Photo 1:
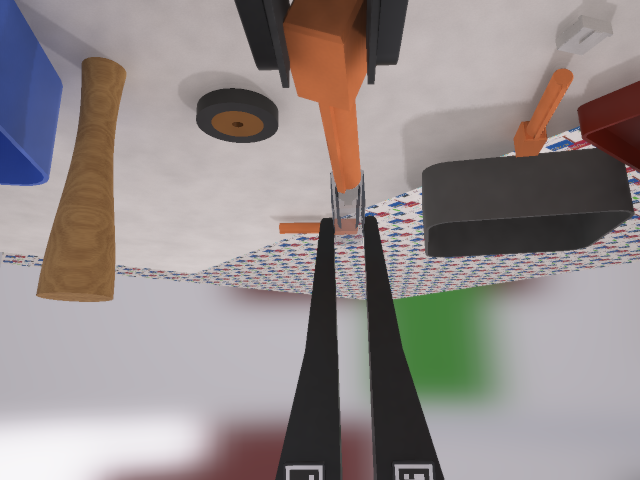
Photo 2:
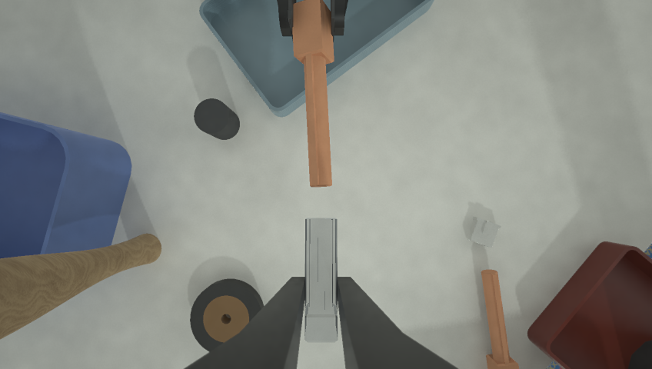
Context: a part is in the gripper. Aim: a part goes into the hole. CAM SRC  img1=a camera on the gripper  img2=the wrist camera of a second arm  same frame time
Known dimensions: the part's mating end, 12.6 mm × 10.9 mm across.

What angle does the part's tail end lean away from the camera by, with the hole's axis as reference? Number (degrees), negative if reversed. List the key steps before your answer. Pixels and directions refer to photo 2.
Tip at (321, 186)
50 mm back along its center line: (315, 86)
If it were straight, that would be at (321, 86)
The difference has a component of 1.0 px closer to the camera
At about 0.78 px/mm, that's 1.0 / 0.78 = 1.3 mm
Its tail end leans asin(1.3 / 50) = 1° that way, so its tip points farther from the camera
So: -1

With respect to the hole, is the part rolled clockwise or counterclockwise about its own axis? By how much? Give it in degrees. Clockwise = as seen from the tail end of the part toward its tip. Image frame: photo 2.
clockwise, 24°

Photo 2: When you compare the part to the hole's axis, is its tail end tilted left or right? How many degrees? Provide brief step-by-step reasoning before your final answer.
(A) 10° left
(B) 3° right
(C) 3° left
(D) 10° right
Tip at (321, 186)
50 mm back along its center line: (315, 86)
If it were straight, that would be at (321, 86)
The difference has a component of 5.1 px left
At about 2.0 px/mm, that's 5.1 / 2.0 = 2.6 mm
Its tail end leans asin(2.6 / 50) = 3° that way, so its tip points right
So: C
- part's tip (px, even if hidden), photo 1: (347, 177)
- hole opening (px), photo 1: (347, 189)
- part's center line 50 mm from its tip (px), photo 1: (338, 109)
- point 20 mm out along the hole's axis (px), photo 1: (347, 167)
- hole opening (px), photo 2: (321, 218)
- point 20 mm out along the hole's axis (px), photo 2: (321, 177)
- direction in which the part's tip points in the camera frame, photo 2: [0.05, 1.00, -0.07]
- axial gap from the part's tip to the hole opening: 15.5 mm
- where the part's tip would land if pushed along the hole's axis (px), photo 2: (321, 218)
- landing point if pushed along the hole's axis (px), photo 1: (347, 193)
